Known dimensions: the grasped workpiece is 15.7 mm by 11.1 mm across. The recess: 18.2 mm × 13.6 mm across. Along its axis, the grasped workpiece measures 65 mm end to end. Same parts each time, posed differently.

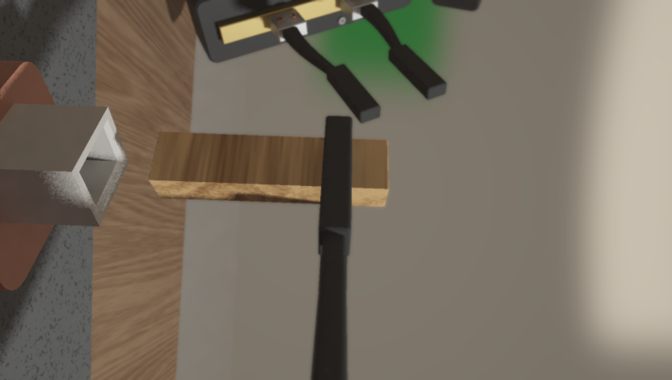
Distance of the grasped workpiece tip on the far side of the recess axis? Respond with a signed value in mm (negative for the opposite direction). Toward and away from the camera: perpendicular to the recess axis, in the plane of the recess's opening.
+6.7
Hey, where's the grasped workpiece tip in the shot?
(159, 165)
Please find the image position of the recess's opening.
(103, 166)
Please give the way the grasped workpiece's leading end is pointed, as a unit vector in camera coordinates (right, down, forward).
[-1.00, -0.04, 0.01]
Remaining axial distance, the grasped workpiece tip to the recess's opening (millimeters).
12.9 mm

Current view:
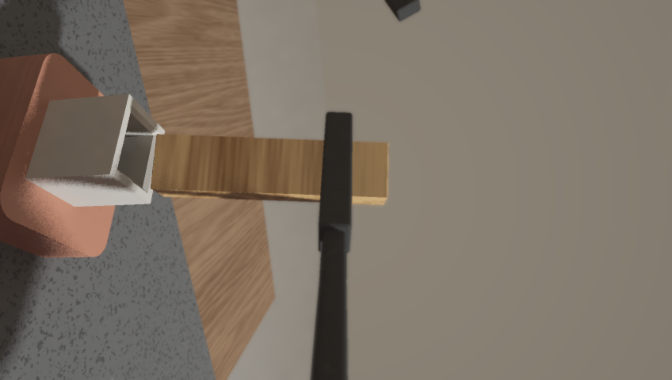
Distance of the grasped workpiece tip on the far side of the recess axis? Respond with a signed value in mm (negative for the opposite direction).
-2.7
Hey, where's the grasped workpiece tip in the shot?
(159, 166)
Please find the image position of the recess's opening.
(140, 150)
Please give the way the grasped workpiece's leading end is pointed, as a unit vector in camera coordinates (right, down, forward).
[-1.00, -0.04, 0.01]
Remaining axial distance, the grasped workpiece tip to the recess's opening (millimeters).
7.5 mm

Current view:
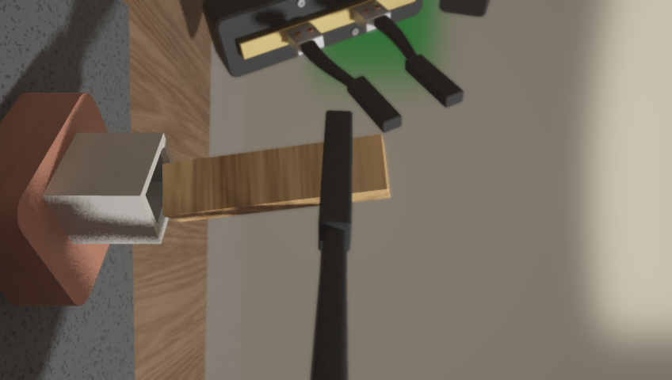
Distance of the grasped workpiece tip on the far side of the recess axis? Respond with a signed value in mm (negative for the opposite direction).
+3.2
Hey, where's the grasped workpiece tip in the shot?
(171, 193)
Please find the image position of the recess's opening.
(162, 187)
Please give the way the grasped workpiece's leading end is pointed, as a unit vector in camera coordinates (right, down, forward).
[-0.98, 0.12, 0.15]
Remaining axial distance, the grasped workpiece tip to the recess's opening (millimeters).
1.7 mm

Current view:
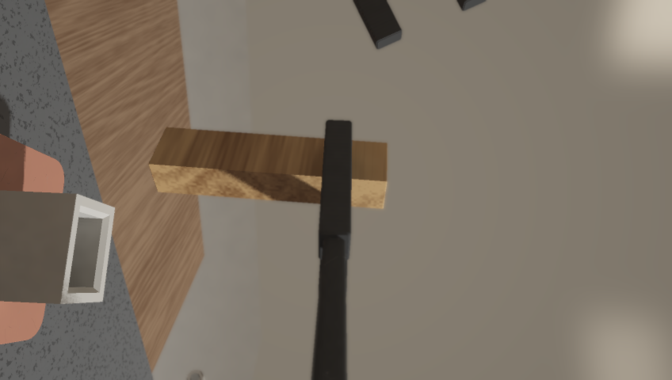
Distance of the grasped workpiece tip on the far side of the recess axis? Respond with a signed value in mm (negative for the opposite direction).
+18.2
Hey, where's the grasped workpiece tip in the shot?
(161, 159)
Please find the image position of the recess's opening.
(90, 251)
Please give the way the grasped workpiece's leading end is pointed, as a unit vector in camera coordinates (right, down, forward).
[-1.00, -0.07, 0.04]
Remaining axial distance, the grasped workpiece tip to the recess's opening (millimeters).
10.1 mm

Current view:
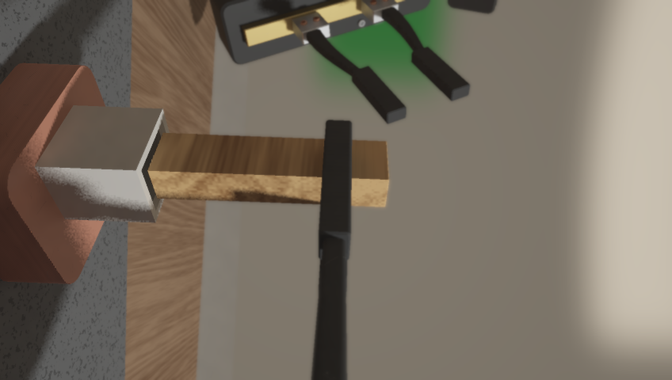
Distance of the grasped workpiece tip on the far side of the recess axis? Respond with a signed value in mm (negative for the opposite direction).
0.0
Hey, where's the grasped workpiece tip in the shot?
(159, 165)
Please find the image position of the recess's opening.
(159, 165)
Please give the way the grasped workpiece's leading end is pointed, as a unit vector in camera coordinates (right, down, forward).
[-1.00, -0.04, 0.01]
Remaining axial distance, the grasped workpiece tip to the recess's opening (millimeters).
0.2 mm

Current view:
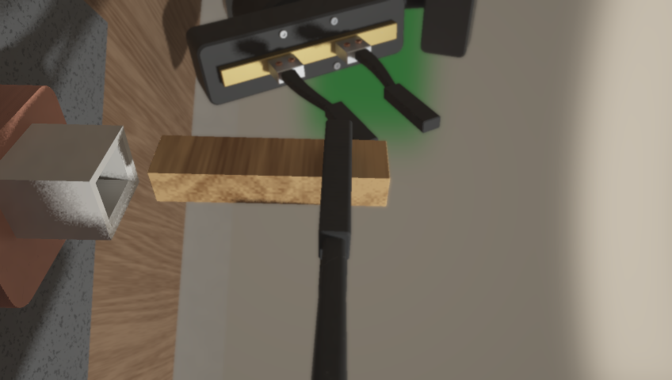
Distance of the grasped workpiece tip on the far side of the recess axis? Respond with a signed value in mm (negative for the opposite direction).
+1.9
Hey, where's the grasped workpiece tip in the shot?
(158, 167)
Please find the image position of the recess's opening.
(117, 181)
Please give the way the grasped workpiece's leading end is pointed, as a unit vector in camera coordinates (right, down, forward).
[-1.00, -0.02, -0.01]
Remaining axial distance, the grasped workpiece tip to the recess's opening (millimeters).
11.0 mm

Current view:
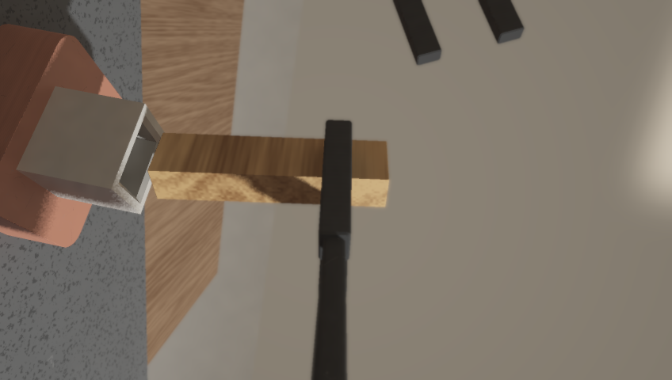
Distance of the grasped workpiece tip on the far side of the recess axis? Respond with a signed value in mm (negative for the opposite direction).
+2.2
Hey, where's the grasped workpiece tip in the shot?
(159, 165)
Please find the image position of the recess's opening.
(142, 160)
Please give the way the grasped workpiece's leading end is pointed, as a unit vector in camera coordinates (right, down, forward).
[-1.00, -0.04, 0.01]
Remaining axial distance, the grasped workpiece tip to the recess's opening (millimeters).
4.1 mm
